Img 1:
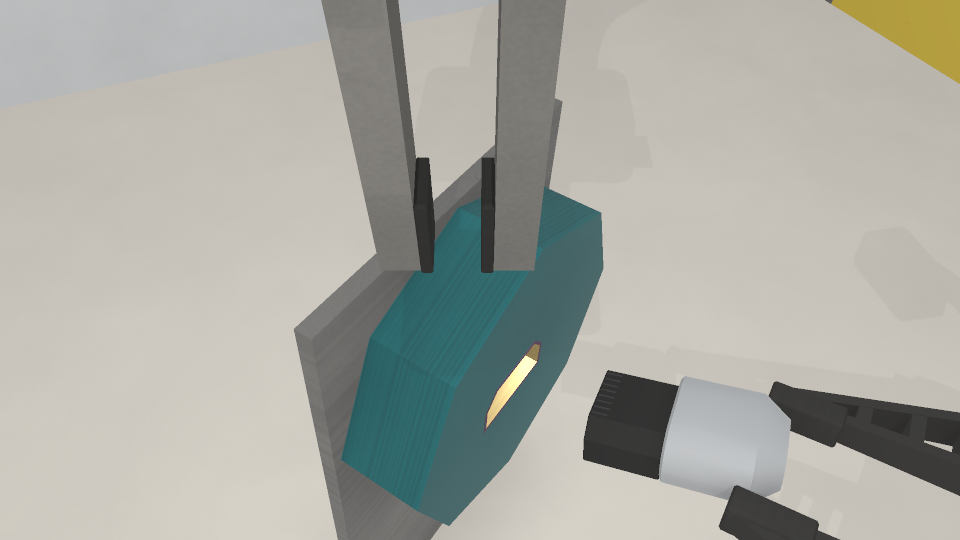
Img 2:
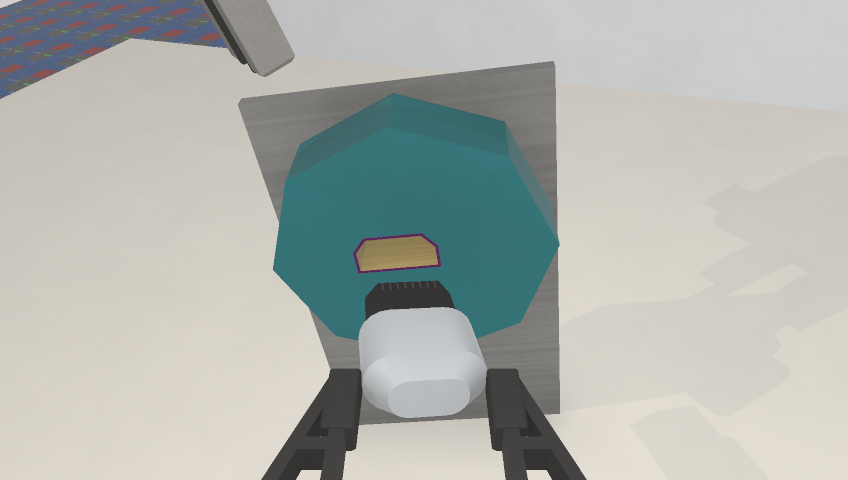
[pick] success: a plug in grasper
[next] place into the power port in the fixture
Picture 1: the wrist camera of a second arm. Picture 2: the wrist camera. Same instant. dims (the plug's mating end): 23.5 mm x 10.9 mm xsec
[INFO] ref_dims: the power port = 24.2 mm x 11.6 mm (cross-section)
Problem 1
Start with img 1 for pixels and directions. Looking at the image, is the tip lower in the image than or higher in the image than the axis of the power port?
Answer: higher

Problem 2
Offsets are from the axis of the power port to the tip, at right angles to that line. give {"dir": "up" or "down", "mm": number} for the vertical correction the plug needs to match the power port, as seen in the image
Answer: {"dir": "down", "mm": 3.9}

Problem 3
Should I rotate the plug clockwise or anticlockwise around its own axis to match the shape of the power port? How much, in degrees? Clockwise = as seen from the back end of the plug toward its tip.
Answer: 10° anticlockwise

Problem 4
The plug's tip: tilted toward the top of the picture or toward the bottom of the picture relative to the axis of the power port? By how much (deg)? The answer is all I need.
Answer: 15° down

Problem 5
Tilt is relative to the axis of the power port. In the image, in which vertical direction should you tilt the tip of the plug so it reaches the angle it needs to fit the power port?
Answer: Up

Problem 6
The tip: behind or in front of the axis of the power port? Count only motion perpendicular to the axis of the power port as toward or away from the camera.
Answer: behind

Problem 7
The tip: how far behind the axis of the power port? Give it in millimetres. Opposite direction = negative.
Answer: 2.7
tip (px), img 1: (597, 408)
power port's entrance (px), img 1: (514, 380)
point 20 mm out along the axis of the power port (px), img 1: (586, 422)
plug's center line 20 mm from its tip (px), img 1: (682, 429)
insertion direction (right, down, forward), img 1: [-0.83, -0.43, 0.34]
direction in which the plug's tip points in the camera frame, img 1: [-0.92, -0.17, 0.35]
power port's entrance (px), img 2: (396, 253)
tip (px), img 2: (407, 298)
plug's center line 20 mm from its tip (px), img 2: (416, 340)
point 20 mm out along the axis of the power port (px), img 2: (390, 298)
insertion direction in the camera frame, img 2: [0.04, -0.61, 0.79]
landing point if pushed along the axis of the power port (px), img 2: (411, 252)
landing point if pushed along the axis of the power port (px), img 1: (524, 367)
